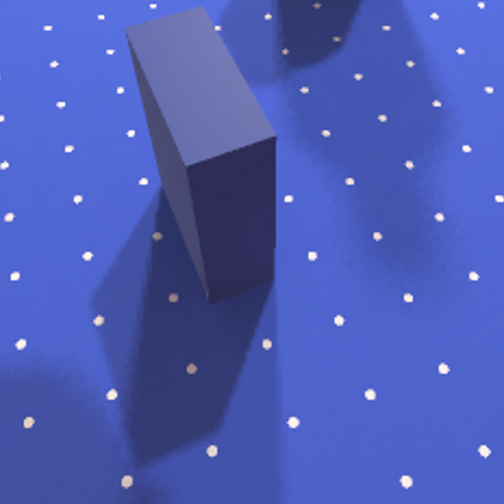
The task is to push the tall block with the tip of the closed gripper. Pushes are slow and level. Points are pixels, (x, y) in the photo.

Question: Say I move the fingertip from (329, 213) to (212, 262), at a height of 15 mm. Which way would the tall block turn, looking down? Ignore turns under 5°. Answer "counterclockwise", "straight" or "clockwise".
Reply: clockwise
